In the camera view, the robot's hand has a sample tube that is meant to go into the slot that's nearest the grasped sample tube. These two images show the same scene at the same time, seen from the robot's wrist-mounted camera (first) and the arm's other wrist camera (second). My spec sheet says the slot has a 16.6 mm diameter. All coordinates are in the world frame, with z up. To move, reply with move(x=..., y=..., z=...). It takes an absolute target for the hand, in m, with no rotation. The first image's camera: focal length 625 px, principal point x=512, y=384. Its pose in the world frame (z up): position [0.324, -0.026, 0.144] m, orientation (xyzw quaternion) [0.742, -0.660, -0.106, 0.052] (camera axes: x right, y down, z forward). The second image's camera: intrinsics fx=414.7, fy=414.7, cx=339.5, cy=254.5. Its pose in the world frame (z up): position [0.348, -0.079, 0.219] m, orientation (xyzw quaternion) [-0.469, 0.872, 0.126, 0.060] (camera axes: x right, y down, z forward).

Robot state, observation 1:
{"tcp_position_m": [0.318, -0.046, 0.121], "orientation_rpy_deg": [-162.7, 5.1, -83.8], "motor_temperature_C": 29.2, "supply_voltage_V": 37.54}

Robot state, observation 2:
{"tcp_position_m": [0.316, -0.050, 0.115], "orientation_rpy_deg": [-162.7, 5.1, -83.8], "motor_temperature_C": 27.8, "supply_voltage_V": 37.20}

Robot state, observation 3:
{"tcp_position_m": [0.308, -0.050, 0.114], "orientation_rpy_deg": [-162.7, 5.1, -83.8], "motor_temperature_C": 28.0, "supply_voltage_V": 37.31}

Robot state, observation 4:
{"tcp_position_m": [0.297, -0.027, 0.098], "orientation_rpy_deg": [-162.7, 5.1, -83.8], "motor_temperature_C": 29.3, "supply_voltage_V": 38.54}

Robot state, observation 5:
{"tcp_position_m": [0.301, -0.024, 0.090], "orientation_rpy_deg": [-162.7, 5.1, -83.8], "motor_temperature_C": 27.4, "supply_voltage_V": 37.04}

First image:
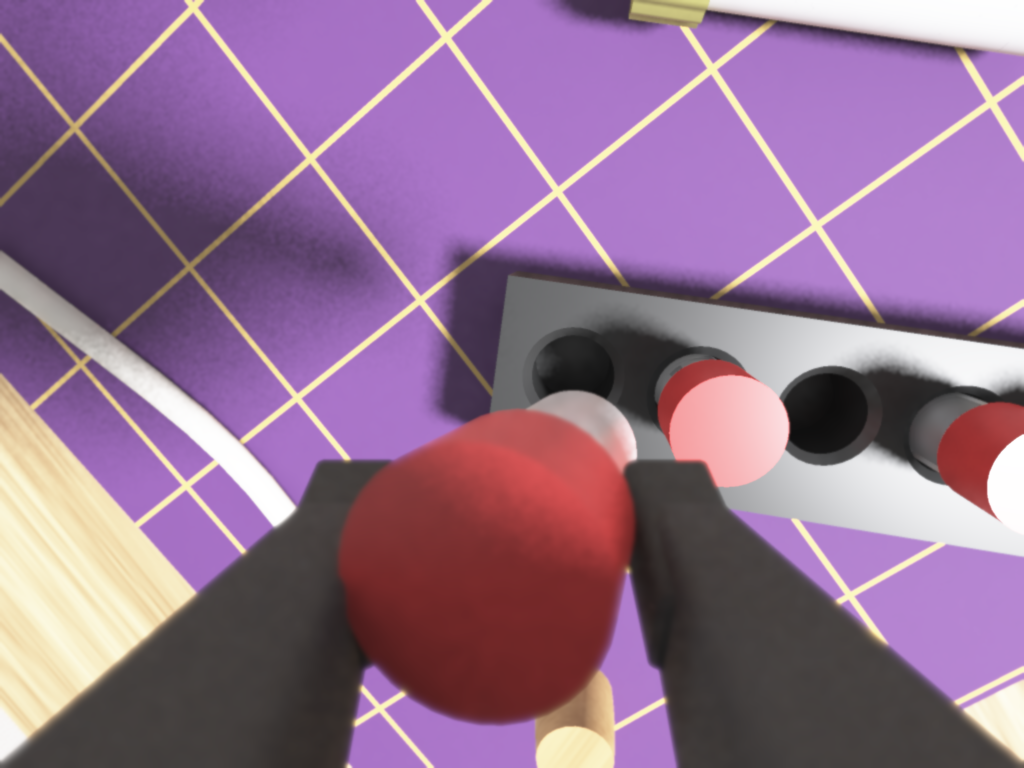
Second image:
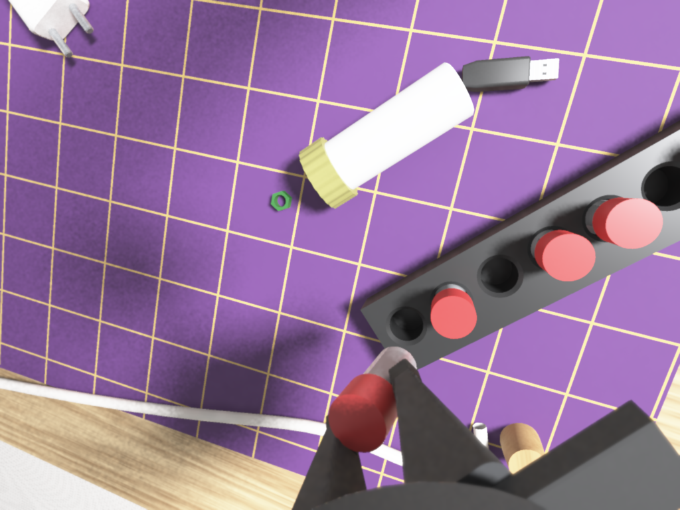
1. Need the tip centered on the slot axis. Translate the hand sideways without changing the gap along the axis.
move(x=0.301, y=-0.024, z=0.090)

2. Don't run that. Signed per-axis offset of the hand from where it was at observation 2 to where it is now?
[-0.015, 0.026, -0.025]

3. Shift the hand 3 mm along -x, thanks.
move(x=0.298, y=-0.024, z=0.090)

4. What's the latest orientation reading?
[-162.7, 5.1, -83.8]
